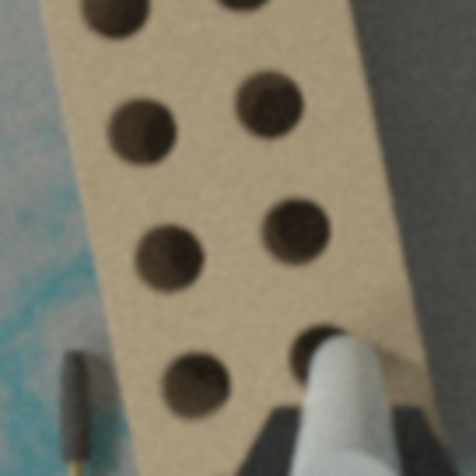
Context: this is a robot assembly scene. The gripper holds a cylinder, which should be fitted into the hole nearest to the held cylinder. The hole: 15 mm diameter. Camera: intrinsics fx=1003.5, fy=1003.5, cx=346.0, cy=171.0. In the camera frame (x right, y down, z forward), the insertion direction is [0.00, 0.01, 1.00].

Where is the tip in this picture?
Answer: (346, 370)
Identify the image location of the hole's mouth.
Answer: (325, 359)
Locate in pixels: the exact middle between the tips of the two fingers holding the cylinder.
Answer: (346, 425)
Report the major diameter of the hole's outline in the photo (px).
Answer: 70
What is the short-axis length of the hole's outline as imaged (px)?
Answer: 69
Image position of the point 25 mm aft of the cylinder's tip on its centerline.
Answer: (346, 395)
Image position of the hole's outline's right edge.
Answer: (360, 359)
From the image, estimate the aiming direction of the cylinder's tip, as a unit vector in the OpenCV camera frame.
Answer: [0.00, 0.01, 1.00]
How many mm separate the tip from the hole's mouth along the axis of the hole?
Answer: Hard to tell from nearly end-on: roughly 0 to 19 mm. A side view would help.
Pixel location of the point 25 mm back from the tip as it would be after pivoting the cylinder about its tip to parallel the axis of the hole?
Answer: (346, 395)
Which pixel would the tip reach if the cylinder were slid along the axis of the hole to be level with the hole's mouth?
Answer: (346, 368)
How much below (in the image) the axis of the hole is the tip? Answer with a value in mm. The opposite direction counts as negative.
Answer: 2.1
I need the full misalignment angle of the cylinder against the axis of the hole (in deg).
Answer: 0.0
